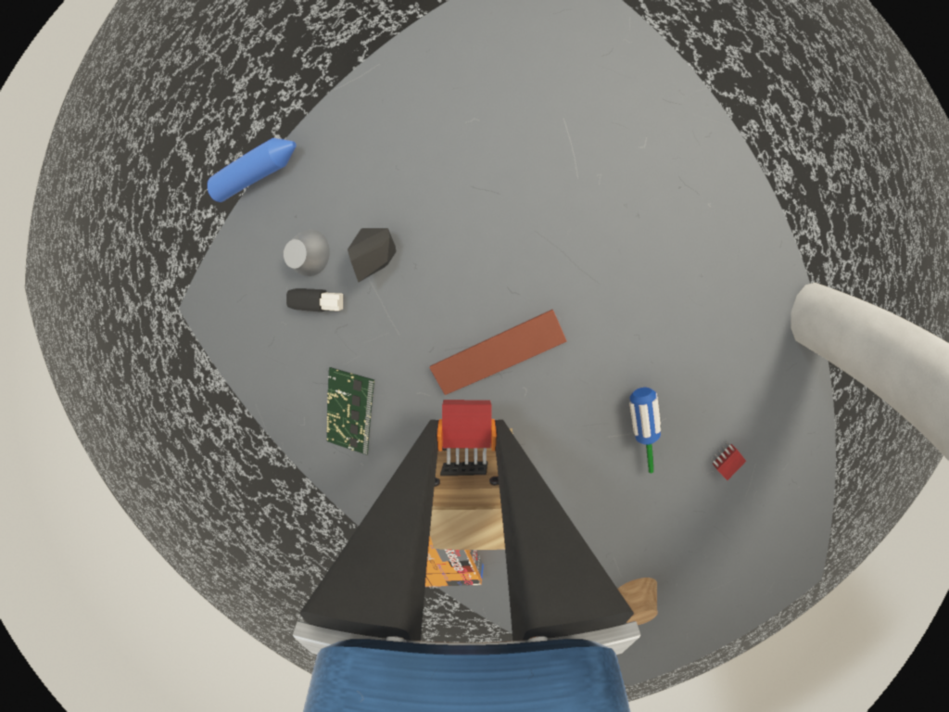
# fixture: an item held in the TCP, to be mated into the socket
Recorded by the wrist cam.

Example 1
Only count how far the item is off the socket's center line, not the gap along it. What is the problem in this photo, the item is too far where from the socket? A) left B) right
B

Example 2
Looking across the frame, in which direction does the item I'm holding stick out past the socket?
To the right.

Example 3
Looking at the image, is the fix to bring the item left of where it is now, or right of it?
The fix is to bring it left.

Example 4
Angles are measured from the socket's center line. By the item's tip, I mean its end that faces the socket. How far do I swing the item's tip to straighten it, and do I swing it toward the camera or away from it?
9.0°, away from the camera

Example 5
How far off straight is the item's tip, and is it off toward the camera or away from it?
9.0°, toward the camera

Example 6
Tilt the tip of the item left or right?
Right

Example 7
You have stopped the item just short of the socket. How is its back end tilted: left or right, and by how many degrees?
Right, 8.6°

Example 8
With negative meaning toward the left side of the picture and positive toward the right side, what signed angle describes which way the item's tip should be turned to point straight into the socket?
+8.6°

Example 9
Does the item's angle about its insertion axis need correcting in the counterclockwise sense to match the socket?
No.

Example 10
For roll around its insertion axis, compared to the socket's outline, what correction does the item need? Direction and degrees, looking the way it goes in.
Clockwise 7.6°

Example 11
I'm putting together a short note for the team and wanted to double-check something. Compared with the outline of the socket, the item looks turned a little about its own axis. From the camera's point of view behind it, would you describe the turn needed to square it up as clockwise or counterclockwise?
Clockwise
